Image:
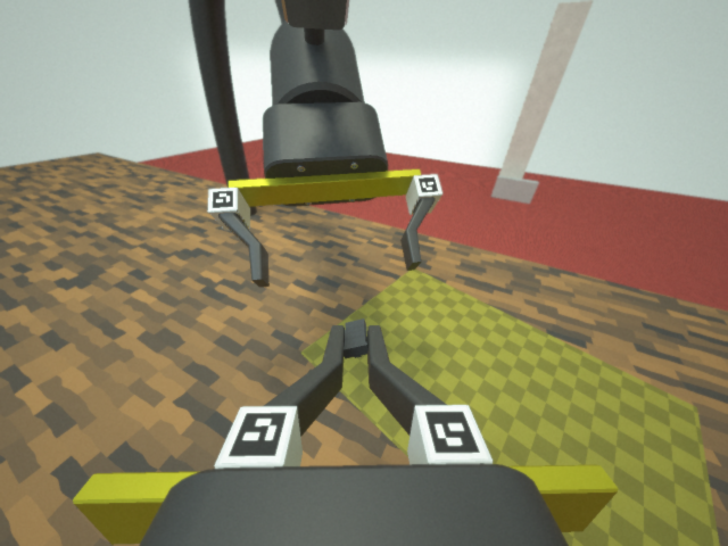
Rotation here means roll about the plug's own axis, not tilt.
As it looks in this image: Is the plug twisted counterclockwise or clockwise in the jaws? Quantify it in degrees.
counterclockwise, 16°
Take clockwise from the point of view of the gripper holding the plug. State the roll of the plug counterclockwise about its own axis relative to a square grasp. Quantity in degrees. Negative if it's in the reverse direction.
16
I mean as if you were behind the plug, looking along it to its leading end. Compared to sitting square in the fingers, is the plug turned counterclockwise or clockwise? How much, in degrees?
counterclockwise, 16°
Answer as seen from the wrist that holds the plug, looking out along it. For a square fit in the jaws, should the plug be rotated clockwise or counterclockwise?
clockwise
